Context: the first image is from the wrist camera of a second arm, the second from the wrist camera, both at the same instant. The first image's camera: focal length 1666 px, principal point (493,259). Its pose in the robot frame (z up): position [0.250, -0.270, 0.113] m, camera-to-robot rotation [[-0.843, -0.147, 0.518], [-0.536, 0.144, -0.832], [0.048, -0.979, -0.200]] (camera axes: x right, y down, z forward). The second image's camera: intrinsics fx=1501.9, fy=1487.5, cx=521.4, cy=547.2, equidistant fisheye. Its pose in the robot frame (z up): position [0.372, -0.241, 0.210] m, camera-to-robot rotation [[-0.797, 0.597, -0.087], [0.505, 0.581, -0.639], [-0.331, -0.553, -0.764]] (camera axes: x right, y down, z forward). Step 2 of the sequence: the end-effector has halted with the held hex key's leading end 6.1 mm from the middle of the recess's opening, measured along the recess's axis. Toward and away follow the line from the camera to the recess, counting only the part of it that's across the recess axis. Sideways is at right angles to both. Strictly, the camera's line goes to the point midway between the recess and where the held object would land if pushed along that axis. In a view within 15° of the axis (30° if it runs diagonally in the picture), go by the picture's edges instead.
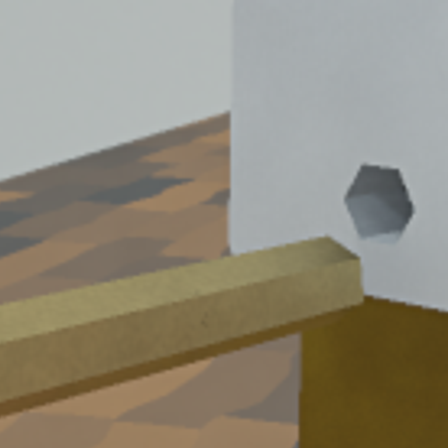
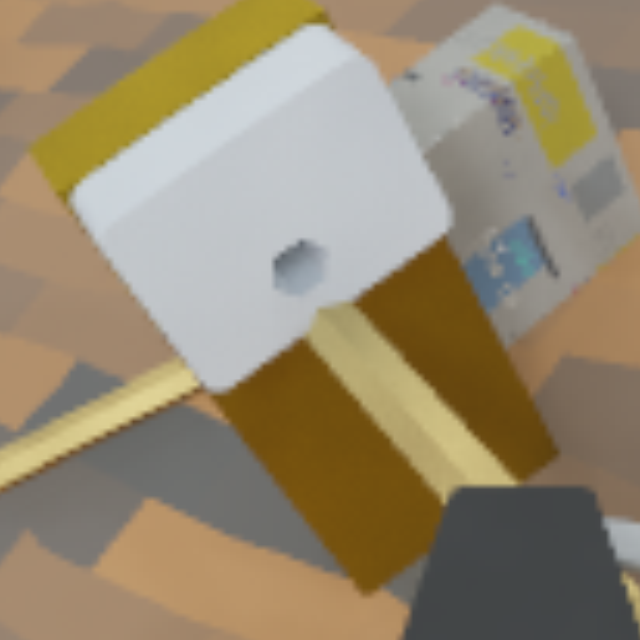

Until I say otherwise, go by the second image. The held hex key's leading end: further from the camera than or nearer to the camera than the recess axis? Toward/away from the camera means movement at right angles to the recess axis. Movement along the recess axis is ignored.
further

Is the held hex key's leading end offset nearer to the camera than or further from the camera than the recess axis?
further

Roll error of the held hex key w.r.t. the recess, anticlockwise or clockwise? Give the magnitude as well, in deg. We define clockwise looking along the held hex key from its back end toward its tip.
23° clockwise

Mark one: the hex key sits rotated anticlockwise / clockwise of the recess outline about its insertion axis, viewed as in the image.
clockwise
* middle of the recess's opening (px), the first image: (379,204)
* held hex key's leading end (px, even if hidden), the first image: (334,278)
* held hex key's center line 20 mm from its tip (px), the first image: (207,310)
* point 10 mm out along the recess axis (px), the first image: (321,215)
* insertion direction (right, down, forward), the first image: [0.54, -0.14, 0.83]
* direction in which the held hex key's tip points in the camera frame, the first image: [0.54, -0.14, 0.83]
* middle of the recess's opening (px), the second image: (300,268)
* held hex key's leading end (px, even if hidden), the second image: (333,326)
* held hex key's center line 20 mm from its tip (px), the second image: (395,396)
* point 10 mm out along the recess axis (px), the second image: (329,300)
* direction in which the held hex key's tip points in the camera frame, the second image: [-0.50, -0.58, 0.64]
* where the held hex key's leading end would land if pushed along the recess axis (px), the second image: (316,306)
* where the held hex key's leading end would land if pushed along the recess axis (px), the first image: (368,269)

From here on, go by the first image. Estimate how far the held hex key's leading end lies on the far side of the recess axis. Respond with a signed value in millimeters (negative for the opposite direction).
3.3
